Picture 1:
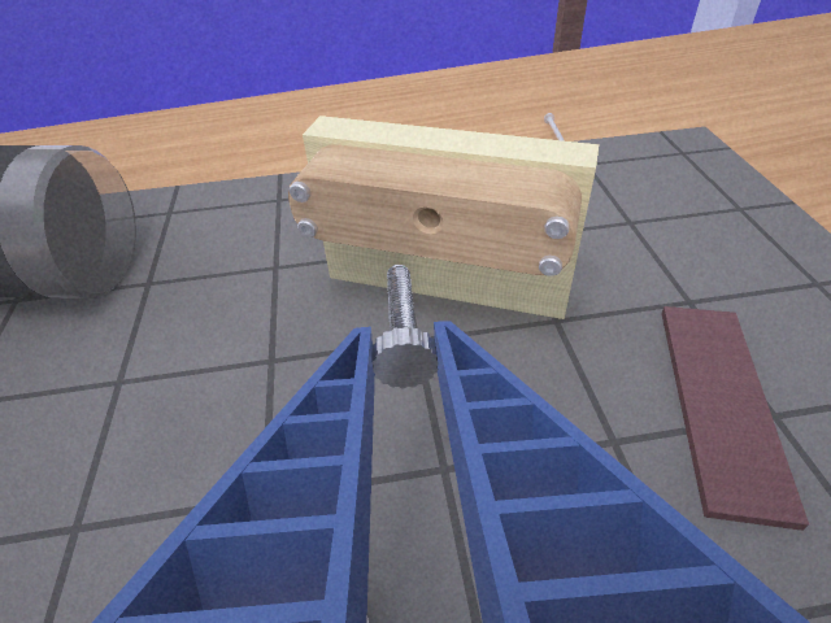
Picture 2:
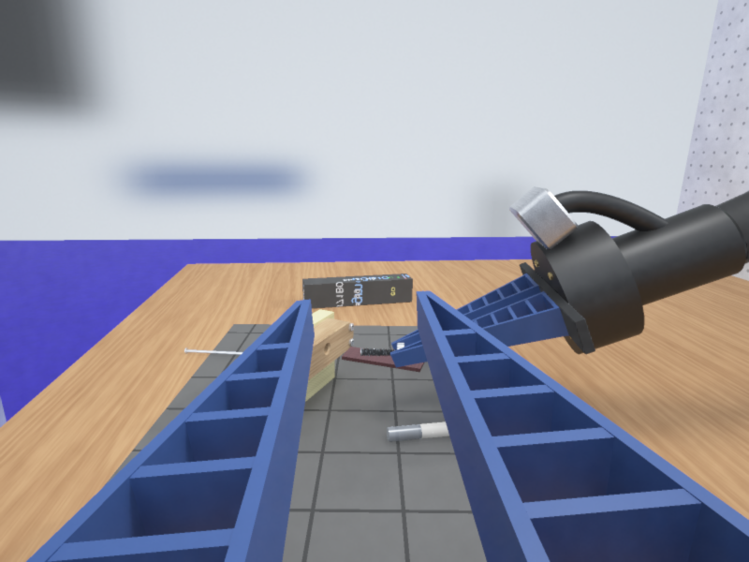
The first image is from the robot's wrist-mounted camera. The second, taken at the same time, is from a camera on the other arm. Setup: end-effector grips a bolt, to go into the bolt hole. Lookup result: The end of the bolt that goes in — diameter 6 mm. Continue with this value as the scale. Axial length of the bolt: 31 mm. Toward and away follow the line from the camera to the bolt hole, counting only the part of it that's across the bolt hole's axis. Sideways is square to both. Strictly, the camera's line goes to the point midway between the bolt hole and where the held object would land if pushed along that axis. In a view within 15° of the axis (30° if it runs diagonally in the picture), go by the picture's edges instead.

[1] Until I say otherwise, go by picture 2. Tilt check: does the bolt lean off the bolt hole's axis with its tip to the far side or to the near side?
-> Near side

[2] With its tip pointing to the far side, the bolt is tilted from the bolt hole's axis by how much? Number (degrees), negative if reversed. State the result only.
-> -18.0

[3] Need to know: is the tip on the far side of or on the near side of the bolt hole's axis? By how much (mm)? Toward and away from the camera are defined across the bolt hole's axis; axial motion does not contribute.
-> Near side, 1.2 mm

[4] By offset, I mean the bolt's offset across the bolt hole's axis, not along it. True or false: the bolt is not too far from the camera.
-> True

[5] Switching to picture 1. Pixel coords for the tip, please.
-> (398, 273)

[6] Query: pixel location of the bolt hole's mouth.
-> (427, 220)

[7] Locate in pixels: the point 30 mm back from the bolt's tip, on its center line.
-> (405, 361)

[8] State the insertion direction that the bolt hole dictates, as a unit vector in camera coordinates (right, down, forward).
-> [0.29, -0.67, 0.68]

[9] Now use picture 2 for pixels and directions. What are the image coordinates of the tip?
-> (360, 351)

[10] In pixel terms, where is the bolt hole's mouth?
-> (327, 348)

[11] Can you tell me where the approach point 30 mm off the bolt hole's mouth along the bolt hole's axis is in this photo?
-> (362, 356)

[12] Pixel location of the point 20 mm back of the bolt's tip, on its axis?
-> (388, 352)

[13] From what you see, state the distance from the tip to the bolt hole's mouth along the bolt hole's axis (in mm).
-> 28.1 mm

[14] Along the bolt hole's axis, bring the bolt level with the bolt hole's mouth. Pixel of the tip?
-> (327, 344)

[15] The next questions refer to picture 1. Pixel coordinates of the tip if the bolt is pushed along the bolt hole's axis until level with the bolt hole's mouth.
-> (428, 211)

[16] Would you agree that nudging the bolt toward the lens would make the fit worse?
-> Yes

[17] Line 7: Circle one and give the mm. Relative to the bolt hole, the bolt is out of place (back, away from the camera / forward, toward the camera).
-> Forward, toward the camera, 3.1 mm
